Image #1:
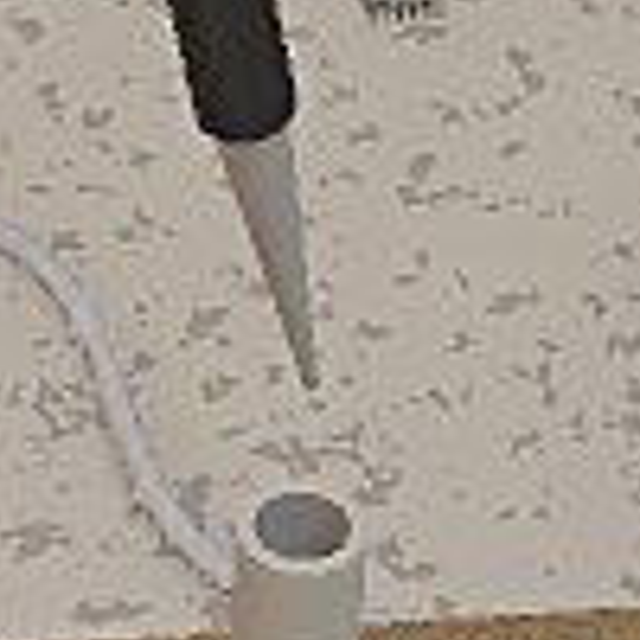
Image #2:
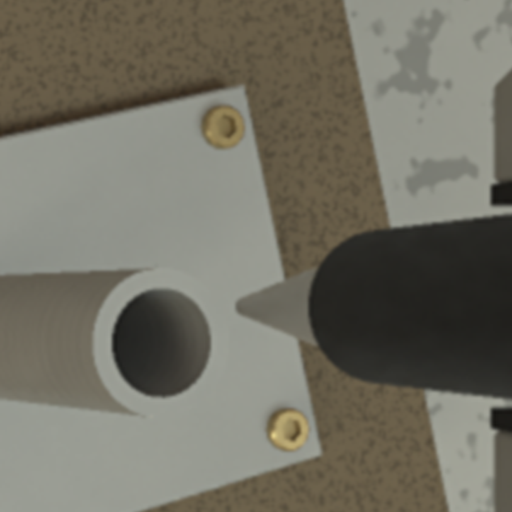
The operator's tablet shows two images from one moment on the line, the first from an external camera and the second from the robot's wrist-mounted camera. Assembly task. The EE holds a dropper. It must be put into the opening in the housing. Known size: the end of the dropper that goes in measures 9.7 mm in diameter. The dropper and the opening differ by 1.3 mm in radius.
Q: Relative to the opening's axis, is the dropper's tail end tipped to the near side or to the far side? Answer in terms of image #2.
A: near side
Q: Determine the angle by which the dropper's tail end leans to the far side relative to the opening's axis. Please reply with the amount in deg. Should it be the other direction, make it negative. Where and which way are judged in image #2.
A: -13
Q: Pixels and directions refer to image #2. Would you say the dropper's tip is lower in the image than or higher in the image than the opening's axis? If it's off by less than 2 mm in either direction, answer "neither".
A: higher
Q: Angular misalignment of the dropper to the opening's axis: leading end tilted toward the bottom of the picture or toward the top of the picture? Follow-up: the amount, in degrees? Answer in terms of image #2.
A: 0°
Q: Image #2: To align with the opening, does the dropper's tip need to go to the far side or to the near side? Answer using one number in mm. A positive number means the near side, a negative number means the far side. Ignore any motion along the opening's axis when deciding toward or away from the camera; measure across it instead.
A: 0
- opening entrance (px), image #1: (302,526)
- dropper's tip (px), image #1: (311,384)
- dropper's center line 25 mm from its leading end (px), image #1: (274,228)
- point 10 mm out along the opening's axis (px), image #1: (306,467)
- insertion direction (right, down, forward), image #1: [-0.05, 0.81, 0.59]
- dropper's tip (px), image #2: (244,306)
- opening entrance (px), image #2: (161,342)
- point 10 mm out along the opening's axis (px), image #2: (202,344)
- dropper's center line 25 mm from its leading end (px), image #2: (315,306)
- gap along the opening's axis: 20 mm
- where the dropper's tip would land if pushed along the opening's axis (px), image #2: (159,306)
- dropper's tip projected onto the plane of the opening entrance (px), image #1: (302,503)
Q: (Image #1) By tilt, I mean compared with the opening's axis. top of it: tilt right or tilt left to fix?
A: right
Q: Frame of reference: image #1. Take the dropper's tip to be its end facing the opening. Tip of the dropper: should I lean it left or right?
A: Left.
